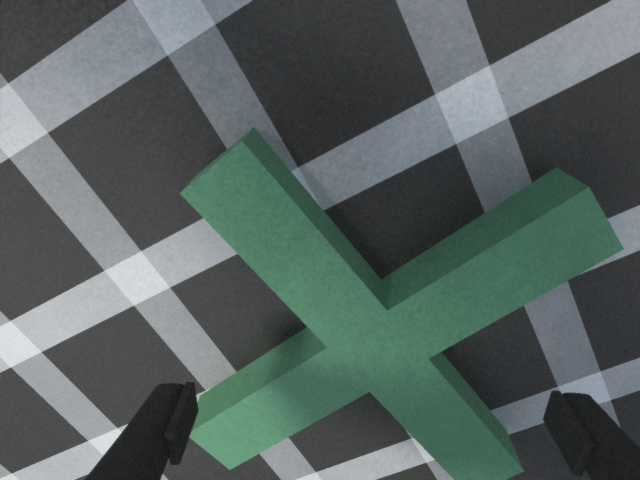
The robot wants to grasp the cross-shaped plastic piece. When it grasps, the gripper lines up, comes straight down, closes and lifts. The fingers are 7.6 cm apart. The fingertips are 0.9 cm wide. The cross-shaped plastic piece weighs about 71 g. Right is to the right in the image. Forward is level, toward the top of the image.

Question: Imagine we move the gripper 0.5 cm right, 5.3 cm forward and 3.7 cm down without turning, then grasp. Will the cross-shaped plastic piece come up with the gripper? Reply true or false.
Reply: false

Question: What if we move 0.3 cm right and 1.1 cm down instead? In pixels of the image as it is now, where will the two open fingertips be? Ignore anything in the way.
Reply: [221, 361] and [537, 368]

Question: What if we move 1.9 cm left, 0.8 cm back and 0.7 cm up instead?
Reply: [105, 448] and [463, 457]

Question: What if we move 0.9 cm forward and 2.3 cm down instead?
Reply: [217, 303] and [514, 309]

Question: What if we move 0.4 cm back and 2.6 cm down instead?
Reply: [225, 335] and [500, 341]
